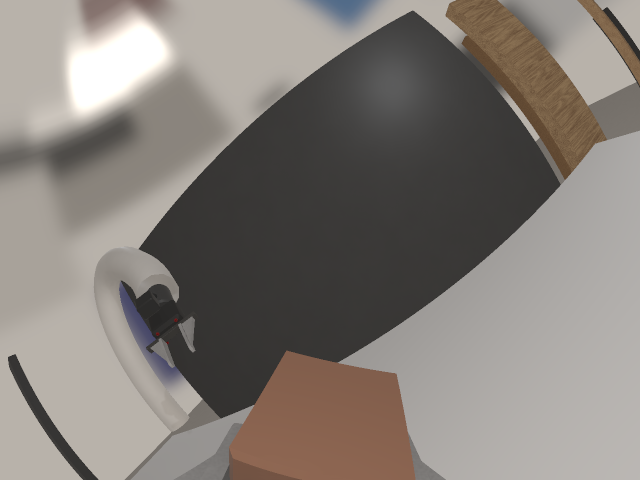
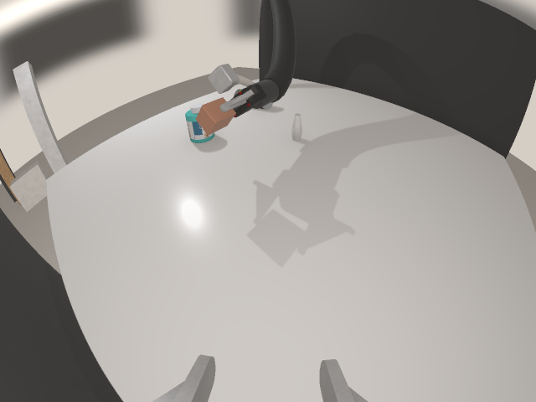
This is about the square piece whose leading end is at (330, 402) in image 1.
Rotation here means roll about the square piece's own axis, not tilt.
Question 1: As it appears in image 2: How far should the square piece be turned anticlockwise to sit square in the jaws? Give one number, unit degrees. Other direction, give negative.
-10
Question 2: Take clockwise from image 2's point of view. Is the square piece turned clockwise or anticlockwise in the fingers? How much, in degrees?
Anticlockwise, 10 degrees
